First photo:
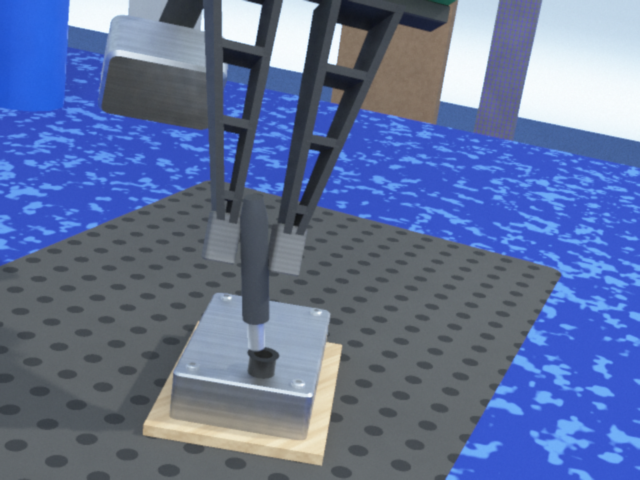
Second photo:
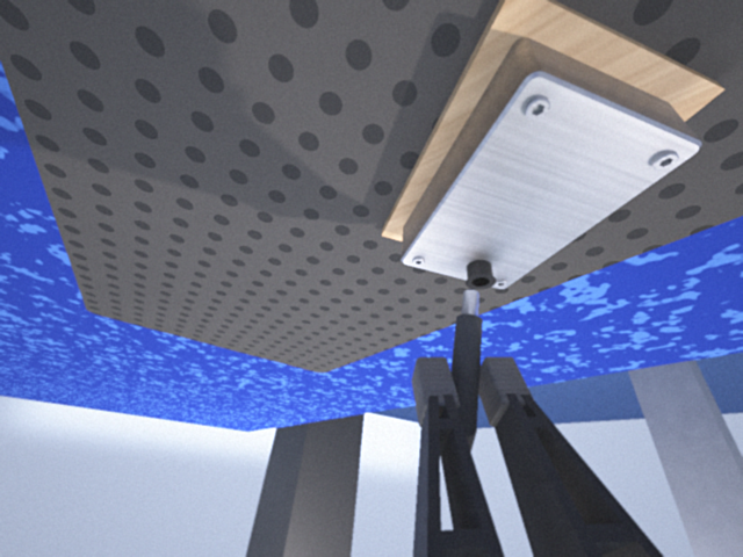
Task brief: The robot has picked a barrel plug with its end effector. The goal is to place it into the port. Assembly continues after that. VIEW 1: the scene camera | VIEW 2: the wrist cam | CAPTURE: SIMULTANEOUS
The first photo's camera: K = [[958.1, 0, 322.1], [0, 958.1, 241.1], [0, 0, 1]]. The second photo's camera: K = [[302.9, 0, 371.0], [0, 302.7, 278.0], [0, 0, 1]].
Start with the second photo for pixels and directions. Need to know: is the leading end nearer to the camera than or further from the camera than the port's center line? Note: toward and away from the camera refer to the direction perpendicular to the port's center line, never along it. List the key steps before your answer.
The second photo: leading end at [471, 291], port at [480, 282]
The first photo: leading end at [256, 348], port at [263, 354]
Let g be the gap along the axis, d the offset away from the second photo's camera, and s the offset to the right in the second photo
s ≈ -3.5 mm
In the second photo it looks 3.1 mm out along the axis: 0.85 g + 0.53 d + 0.01 s = 3.1
In the first photo it looks 1.5 mm out along the axis: 0.89 g - 0.39 d + 0.23 s = 1.5
Solving: g = 3.0 mm, d = 1.0 mm
Final answer: Further
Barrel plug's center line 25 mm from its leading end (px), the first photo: [255, 278]
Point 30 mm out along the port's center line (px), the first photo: [274, 269]
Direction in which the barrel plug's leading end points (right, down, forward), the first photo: [-0.01, 0.92, 0.40]
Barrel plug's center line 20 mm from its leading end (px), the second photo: [467, 344]
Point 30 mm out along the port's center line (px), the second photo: [490, 365]
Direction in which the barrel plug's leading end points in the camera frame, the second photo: [0.23, -0.84, 0.49]
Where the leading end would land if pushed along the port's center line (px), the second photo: [470, 284]
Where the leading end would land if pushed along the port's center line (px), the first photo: [255, 356]
